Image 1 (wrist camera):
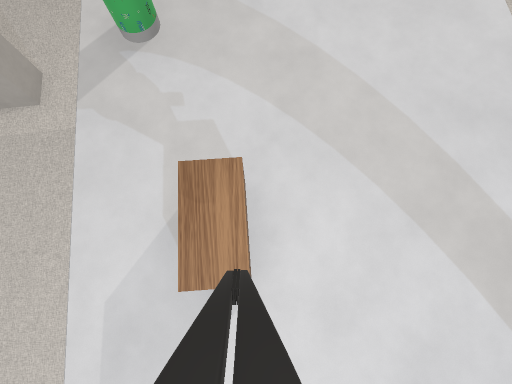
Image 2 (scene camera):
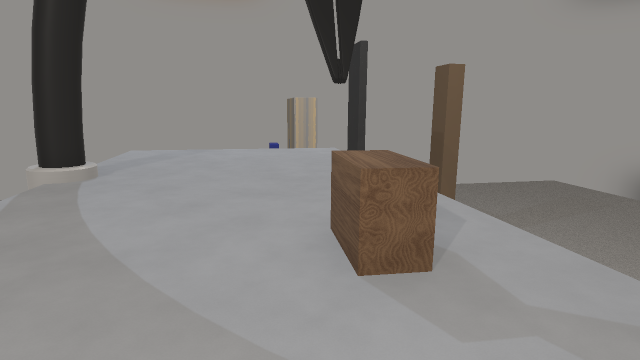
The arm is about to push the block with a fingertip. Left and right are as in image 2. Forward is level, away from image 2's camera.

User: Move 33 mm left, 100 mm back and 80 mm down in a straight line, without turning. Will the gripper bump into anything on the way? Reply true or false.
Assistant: false
